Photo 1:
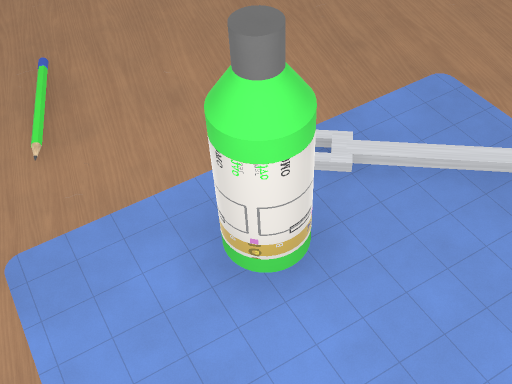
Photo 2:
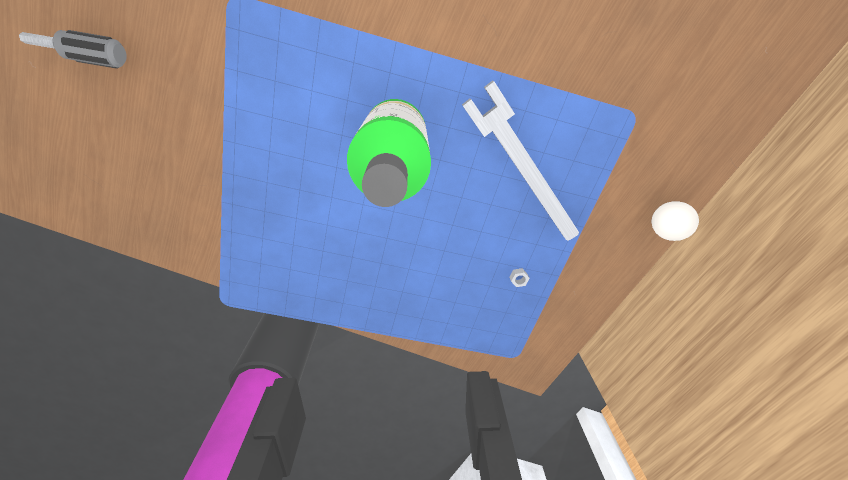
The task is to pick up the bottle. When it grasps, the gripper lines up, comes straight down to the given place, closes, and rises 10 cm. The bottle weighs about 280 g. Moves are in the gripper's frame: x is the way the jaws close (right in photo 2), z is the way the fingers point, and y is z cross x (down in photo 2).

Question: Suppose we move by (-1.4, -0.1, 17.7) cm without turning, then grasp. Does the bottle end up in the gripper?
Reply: Yes.

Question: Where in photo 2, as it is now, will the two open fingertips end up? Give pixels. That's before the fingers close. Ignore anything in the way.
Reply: (350, 179) and (412, 177)

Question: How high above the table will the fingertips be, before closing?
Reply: 14.5 cm
